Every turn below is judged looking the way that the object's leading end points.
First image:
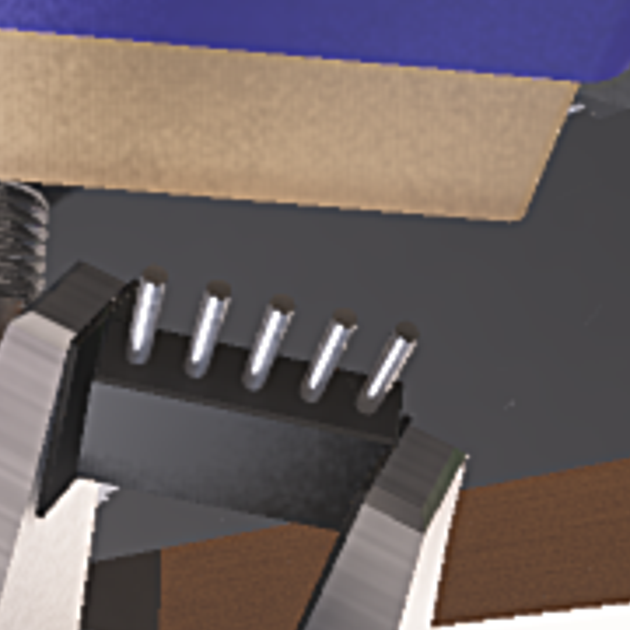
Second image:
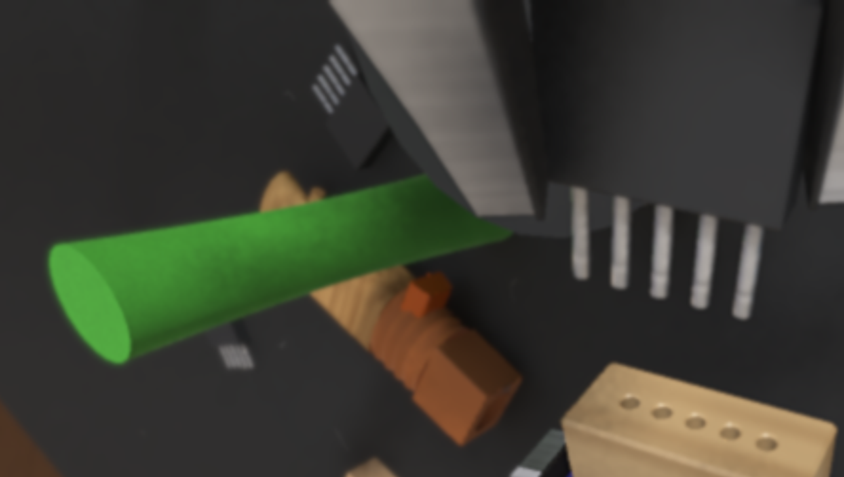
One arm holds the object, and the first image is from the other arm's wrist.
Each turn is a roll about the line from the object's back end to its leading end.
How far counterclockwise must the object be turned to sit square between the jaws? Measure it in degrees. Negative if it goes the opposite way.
+20

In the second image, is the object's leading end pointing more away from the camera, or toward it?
Away

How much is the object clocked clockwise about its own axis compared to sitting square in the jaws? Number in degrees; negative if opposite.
+20
